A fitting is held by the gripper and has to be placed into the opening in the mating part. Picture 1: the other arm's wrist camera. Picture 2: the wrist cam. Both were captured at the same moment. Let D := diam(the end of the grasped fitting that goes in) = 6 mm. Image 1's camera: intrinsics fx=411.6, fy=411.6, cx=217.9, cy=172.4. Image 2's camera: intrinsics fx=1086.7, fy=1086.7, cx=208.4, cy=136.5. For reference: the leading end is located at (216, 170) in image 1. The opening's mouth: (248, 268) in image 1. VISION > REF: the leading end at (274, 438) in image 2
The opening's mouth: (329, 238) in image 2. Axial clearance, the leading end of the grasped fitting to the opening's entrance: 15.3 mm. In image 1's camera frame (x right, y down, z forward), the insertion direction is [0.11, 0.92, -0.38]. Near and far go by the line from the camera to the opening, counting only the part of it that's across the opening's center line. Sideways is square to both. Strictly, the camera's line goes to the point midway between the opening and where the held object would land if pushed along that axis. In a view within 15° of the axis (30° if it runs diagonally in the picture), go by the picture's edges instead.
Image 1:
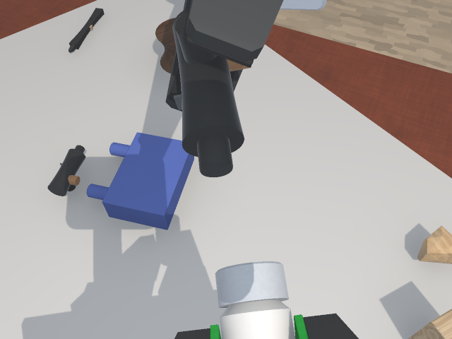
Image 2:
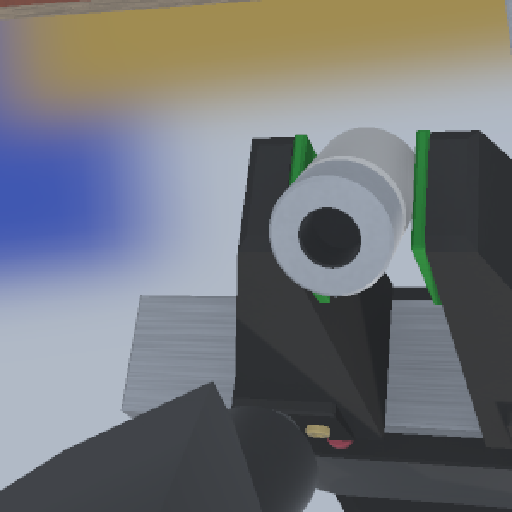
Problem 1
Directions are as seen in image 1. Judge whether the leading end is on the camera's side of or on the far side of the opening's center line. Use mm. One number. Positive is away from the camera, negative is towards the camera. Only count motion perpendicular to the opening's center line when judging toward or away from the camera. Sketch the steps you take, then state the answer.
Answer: Image 1: leading end at (216, 170), opening at (248, 268)
Image 2: leading end at (274, 438), opening at (329, 238)
Let g be the gap along the axis, d the offset away from image 1's camera, and s the offset to the right in image 1
s ≈ -3.7 mm
In image 1 it looks 17.4 mm out along the axis: 0.99 g - 0.15 d = 17.4
In image 2 it looks 18.9 mm out along the axis: 0.39 g - 0.72 d - 0.57 s = 18.9
Solving: g = 15.3 mm, d = -15.0 mm
Answer: -15.0
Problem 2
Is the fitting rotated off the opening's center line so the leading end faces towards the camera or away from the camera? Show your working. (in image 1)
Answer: Leading end at (216, 170)
20 mm back along its center line: (205, 80)
If it were straight, that would be at (205, 76)
The difference has a component of 4.3 px away from the camera
At about 3.0 px/mm, that's 4.3 / 3.0 = 1.4 mm
Its tail end leans asin(1.4 / 20) = 4° that way, so its leading end points towards the camera
Answer: towards
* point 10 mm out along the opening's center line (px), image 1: (242, 219)
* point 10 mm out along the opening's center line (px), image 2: (306, 271)
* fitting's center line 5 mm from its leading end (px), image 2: (259, 461)
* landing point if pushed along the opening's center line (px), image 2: (311, 369)
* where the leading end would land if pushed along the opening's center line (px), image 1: (226, 256)
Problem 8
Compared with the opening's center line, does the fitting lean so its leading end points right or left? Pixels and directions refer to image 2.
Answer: right
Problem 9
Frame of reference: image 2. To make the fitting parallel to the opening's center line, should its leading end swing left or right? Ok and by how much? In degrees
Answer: left, 3°
